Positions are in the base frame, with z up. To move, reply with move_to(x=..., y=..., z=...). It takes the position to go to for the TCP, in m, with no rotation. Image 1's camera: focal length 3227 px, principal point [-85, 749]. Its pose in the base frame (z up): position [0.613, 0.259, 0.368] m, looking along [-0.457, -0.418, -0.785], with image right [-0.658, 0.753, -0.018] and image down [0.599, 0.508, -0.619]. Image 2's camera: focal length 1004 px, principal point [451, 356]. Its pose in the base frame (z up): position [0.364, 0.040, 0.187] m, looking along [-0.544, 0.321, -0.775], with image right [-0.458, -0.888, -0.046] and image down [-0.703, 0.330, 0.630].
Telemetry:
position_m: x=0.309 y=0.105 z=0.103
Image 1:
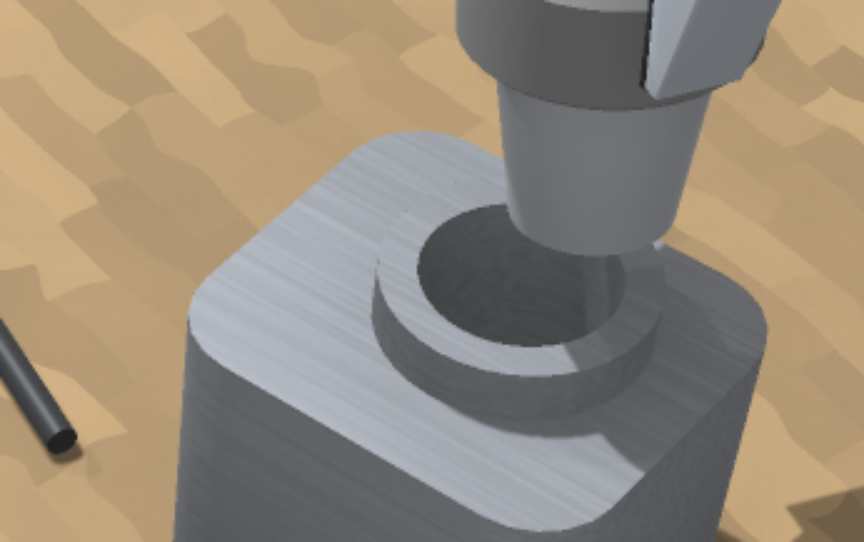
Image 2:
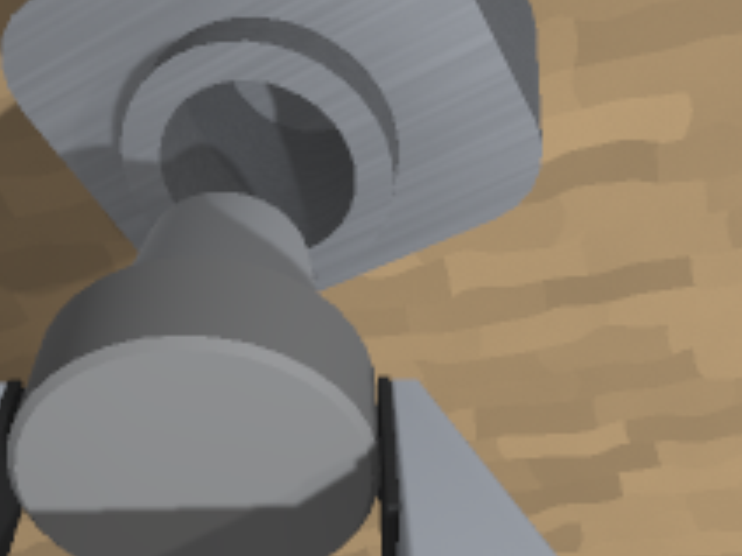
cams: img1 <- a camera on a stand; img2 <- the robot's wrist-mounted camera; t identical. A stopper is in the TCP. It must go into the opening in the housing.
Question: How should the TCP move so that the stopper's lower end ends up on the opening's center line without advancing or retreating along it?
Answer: move_to(x=0.314, y=0.099, z=0.103)
